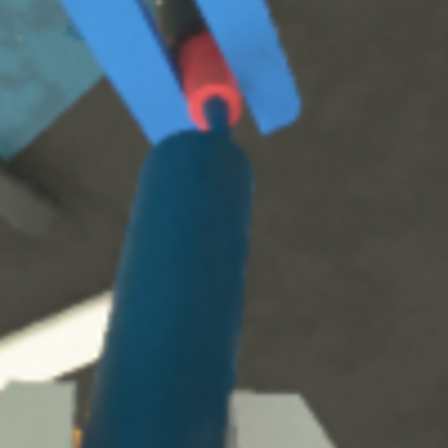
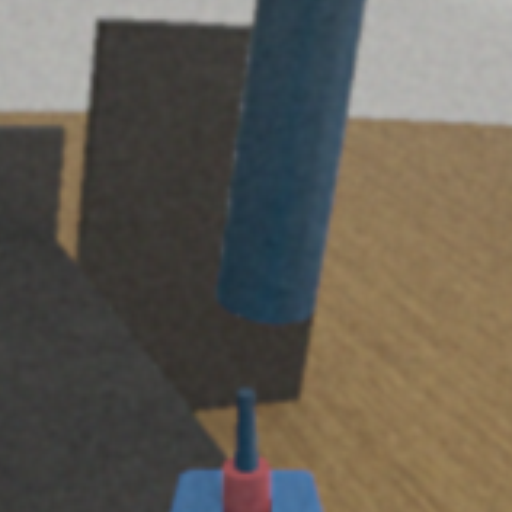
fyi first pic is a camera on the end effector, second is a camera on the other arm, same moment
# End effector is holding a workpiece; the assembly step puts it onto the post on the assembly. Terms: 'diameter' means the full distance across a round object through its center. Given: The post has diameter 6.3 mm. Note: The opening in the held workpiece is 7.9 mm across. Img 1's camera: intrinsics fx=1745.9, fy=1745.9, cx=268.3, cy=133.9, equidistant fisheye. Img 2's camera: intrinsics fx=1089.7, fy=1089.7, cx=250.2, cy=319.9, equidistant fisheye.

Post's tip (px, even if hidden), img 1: (222, 144)
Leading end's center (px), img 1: (197, 179)
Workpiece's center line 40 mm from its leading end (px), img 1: (160, 409)
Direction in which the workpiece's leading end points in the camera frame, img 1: [0.04, -0.42, 0.91]
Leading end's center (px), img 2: (265, 303)
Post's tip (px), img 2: (245, 392)
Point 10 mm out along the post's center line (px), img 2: (245, 314)
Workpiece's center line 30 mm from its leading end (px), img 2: (305, 34)
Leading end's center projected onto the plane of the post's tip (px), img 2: (265, 404)
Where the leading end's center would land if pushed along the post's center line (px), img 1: (190, 129)
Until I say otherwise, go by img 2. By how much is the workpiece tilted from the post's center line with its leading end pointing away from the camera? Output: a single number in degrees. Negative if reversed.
1
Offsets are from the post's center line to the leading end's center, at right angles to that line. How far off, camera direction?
3.1 mm too close to the camera.
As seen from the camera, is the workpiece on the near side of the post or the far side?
near
